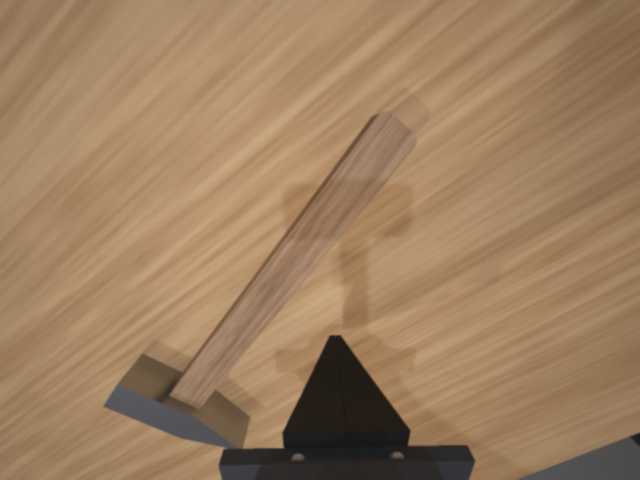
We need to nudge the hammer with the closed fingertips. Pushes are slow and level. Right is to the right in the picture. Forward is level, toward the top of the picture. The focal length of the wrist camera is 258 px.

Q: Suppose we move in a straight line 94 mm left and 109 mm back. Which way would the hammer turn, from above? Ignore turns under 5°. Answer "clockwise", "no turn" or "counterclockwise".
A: clockwise
